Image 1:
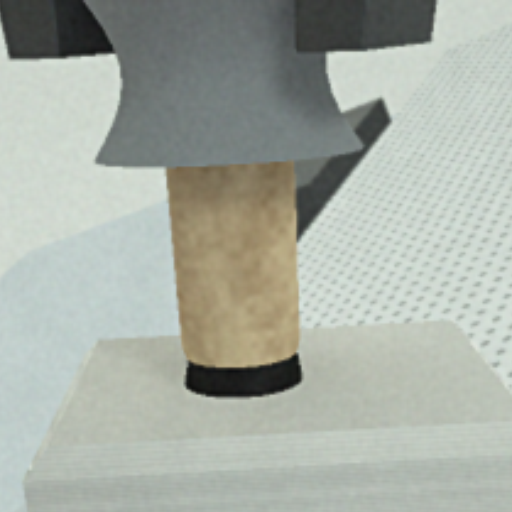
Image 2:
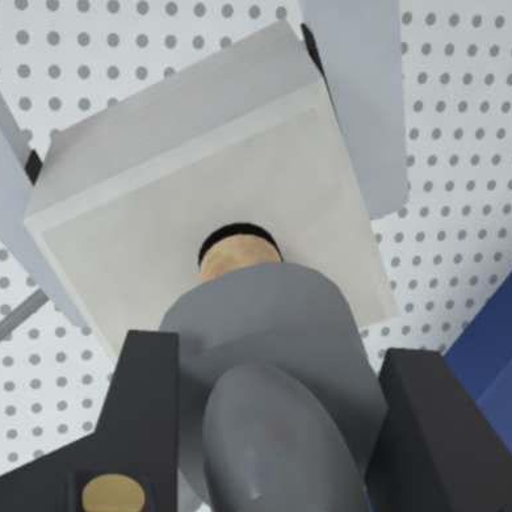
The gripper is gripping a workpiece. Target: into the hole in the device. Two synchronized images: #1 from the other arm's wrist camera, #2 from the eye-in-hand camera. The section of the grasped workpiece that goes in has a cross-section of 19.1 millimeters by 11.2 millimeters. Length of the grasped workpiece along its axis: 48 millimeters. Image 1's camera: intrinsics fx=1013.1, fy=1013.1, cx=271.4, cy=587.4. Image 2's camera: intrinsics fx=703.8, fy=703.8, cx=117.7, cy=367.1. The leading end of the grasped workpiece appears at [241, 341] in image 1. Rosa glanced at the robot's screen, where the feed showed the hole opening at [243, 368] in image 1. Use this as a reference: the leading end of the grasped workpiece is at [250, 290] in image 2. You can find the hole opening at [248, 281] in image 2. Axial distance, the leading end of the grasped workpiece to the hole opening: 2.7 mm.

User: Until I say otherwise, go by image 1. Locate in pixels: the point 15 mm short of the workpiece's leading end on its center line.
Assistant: [231, 176]
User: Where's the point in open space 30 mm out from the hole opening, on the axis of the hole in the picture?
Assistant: [222, 22]
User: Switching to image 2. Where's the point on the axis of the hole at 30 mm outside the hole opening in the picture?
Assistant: [273, 418]
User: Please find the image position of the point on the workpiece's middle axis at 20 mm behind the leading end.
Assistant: [266, 377]
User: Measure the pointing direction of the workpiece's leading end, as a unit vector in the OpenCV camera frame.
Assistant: [0.05, -0.60, 0.79]
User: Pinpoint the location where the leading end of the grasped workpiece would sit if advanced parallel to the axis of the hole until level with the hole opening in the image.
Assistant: [248, 280]
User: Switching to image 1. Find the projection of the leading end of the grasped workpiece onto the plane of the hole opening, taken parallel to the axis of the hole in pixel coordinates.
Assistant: [242, 368]
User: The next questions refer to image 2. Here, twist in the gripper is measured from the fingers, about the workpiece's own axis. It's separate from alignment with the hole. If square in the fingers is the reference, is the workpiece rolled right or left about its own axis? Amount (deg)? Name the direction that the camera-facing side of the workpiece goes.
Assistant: 29° left
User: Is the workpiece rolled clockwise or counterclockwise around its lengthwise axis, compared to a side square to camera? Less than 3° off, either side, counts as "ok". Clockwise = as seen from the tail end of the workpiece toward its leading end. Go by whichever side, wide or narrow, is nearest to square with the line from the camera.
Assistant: counterclockwise
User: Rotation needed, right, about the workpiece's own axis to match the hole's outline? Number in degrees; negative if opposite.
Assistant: 0
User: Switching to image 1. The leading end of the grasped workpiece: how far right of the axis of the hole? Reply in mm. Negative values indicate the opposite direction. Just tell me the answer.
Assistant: 0
